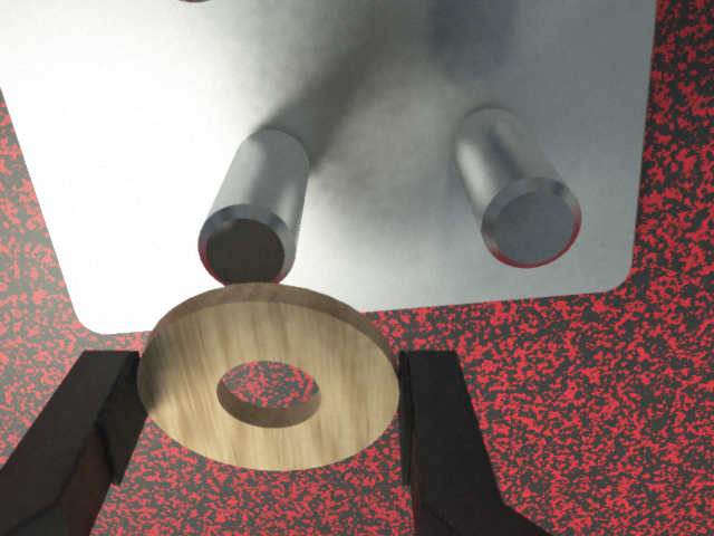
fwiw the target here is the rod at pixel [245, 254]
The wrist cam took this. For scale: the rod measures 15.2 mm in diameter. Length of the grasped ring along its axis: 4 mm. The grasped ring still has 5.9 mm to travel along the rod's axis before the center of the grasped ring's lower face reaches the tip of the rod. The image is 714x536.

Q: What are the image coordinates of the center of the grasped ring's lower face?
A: (271, 375)
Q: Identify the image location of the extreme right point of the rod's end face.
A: (284, 262)
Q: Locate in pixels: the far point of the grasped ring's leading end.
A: (252, 448)
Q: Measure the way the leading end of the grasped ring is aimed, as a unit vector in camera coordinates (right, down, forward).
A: [0.00, -0.65, 0.76]
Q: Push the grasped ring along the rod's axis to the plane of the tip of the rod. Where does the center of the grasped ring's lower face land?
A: (275, 353)
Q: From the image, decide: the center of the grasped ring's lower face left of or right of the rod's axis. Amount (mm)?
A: 8.0 mm right
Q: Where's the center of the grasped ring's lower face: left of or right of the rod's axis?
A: right
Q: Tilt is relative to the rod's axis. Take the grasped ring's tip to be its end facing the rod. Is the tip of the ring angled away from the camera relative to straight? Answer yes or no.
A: no
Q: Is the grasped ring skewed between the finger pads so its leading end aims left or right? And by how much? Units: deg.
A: 0 deg
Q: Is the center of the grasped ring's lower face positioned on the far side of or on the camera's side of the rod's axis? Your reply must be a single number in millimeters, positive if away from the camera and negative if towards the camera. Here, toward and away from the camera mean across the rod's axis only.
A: 16.8
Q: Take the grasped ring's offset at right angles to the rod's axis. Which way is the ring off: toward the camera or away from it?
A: Away from the camera, 16.8 mm.
